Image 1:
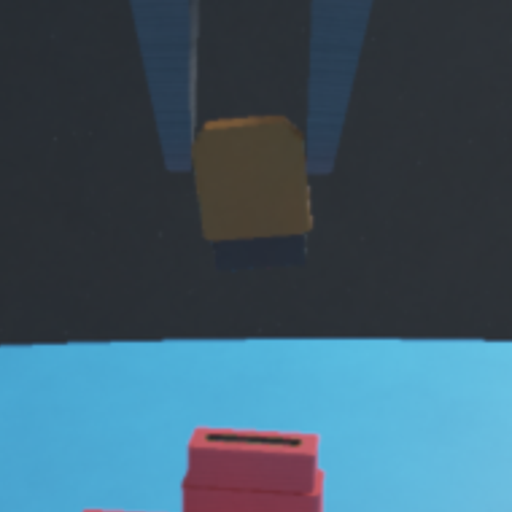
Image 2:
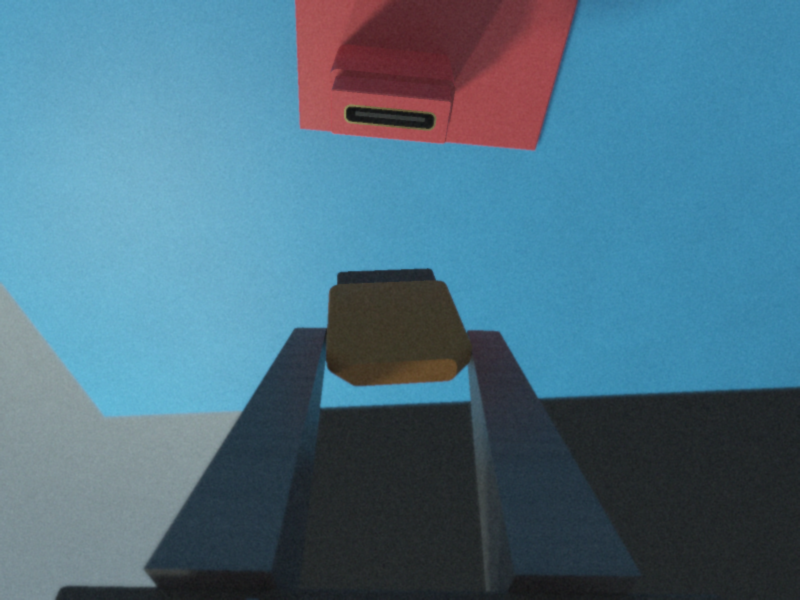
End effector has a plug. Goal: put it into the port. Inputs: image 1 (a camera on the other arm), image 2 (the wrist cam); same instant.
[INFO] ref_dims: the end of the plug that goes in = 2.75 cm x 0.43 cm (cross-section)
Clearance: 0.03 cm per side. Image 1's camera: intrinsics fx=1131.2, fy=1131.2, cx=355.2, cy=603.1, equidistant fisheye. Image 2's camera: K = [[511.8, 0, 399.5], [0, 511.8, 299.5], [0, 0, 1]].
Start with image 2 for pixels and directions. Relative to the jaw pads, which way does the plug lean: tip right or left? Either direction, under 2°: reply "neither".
left

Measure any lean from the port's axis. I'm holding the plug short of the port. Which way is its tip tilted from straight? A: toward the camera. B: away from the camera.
B

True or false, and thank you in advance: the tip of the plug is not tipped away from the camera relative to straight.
False

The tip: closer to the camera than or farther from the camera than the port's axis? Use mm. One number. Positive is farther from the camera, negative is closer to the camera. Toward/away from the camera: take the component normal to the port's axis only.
27.9

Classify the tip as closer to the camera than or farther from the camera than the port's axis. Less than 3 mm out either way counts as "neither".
farther

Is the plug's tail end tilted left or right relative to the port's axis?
right

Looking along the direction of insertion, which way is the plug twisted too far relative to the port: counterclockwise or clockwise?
counterclockwise
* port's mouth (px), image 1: [253, 440]
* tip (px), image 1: [261, 264]
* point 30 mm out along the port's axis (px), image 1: [254, 344]
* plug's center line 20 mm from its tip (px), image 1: [254, 206]
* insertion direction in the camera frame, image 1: [-0.05, 0.83, 0.55]
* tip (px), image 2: [385, 276]
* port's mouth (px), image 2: [390, 117]
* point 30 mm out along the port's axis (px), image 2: [387, 161]
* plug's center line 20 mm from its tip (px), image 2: [391, 309]
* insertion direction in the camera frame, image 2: [0.01, -0.66, 0.75]
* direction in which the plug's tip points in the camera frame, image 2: [-0.10, -0.46, 0.88]
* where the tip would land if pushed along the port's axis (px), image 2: [389, 195]
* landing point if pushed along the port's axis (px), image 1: [259, 402]
